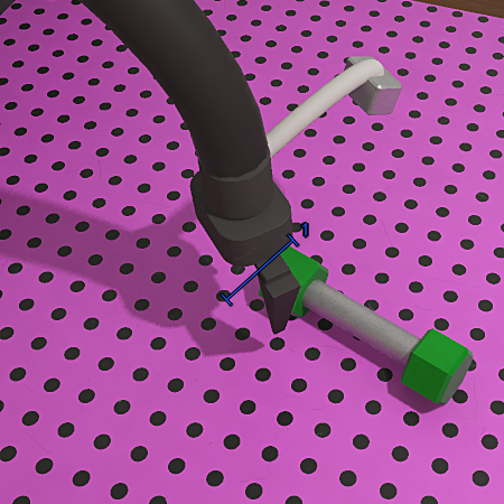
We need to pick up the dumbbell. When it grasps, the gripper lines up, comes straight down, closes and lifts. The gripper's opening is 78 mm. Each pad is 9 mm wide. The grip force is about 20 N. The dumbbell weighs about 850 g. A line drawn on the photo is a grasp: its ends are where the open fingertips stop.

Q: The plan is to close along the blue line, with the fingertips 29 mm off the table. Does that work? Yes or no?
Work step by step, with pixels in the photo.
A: Open fingertips: [226, 299] and [293, 240]
Way in: clear.
Between the pads: nothing. They close 3 mm to the side of it.
Answer: No
